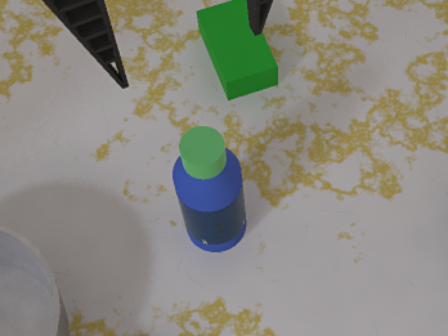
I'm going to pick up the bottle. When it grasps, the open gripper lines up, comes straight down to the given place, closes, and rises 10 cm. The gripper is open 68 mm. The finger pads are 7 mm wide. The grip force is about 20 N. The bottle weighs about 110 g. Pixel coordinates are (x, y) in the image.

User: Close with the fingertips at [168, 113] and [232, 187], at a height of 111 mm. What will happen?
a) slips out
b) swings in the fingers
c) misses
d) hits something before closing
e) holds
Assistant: e
